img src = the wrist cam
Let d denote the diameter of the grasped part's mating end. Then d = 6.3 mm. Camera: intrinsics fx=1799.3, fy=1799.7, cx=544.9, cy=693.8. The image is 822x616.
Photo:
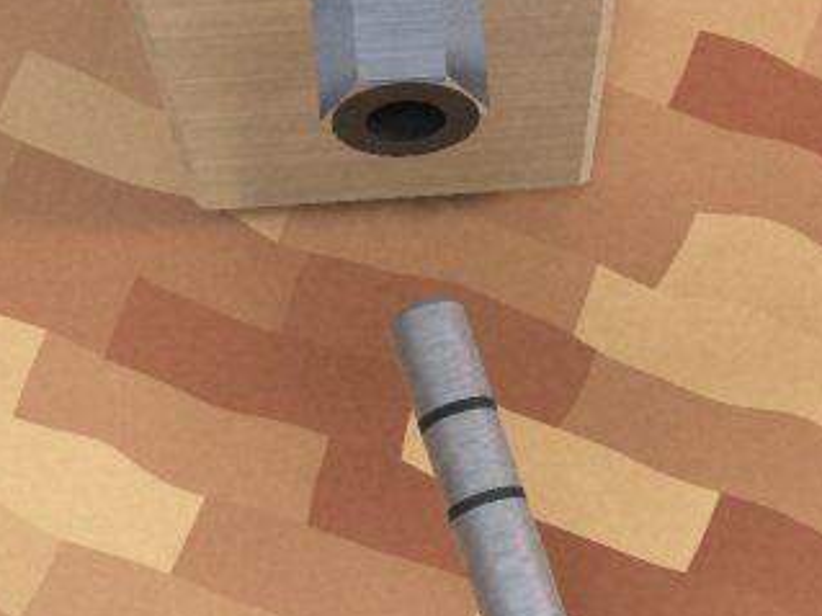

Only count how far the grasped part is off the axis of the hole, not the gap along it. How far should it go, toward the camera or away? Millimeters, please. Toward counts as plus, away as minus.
-4.6 mm

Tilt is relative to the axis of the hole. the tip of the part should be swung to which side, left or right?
right

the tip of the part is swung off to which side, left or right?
left
